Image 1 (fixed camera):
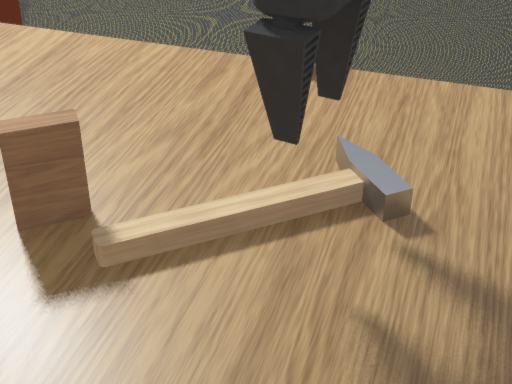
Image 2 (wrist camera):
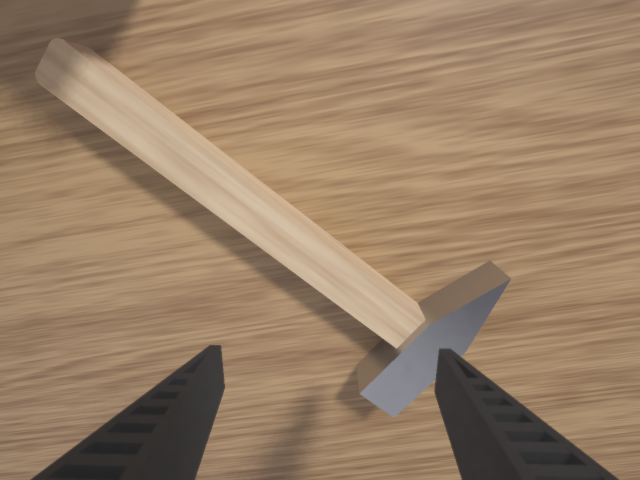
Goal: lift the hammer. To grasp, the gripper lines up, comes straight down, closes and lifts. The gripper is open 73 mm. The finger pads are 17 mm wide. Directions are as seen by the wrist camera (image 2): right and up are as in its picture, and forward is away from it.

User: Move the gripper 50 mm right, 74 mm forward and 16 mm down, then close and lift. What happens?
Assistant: It's held firmly, and lifts cleanly.

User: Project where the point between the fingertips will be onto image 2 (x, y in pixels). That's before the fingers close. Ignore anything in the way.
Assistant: [418, 351]

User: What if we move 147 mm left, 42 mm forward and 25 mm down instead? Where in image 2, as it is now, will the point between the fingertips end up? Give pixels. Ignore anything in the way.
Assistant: [5, 390]

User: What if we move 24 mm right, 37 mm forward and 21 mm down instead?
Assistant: [380, 386]

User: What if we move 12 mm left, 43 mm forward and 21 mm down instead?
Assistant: [301, 381]

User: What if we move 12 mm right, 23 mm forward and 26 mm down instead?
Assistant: [357, 412]

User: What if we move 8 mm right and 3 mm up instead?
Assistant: [351, 360]

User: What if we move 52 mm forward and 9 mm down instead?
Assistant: [326, 350]

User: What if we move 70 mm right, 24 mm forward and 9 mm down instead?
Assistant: [499, 369]
